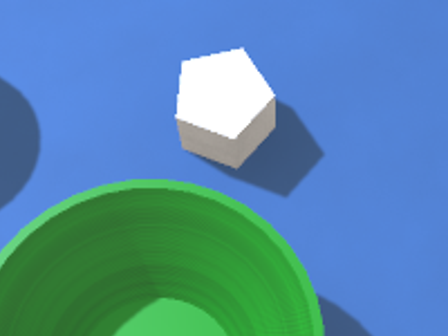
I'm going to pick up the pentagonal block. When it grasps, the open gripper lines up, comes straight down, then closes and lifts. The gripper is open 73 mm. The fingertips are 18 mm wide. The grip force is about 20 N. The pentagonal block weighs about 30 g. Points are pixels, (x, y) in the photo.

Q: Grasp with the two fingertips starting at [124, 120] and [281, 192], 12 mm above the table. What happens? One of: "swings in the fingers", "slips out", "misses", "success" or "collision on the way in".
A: success
